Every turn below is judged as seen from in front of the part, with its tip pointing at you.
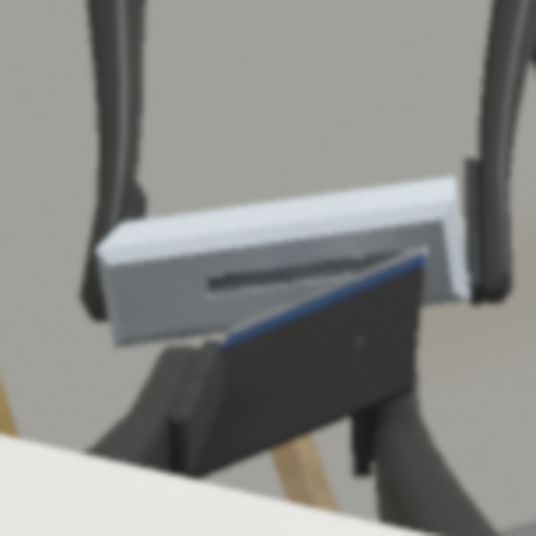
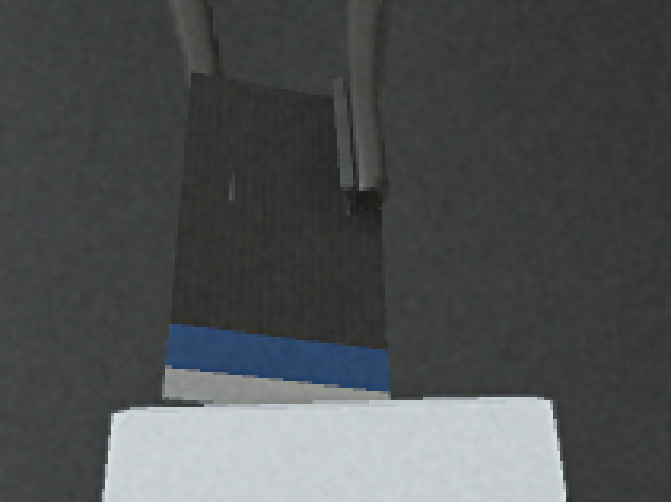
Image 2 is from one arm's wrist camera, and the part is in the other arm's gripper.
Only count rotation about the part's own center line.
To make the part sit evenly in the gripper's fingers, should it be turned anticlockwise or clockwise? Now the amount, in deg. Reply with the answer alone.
23 degrees anticlockwise
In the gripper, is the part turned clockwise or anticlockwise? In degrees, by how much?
23 degrees clockwise
